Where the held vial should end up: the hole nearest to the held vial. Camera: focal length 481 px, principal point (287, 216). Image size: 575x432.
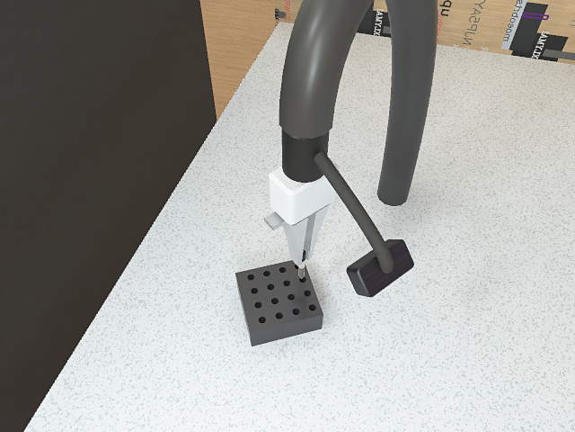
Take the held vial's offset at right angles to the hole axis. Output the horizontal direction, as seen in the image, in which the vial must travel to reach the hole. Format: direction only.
right

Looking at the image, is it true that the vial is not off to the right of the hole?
Yes

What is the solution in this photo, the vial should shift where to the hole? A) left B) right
B
